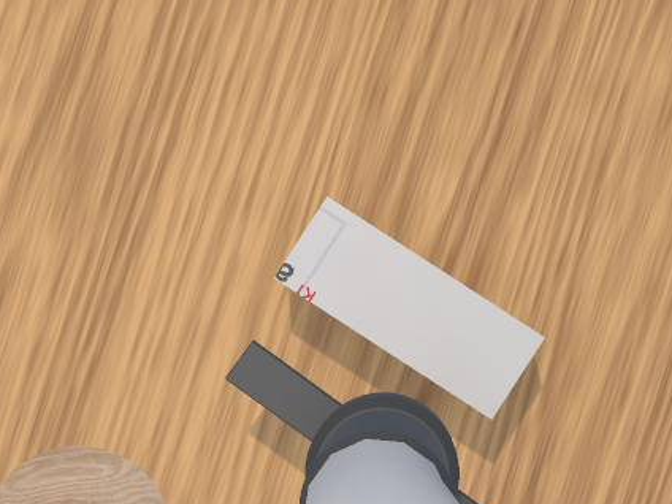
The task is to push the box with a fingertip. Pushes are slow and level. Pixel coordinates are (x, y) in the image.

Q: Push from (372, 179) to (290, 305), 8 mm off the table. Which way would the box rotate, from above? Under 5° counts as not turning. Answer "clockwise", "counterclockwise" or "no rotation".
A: counterclockwise
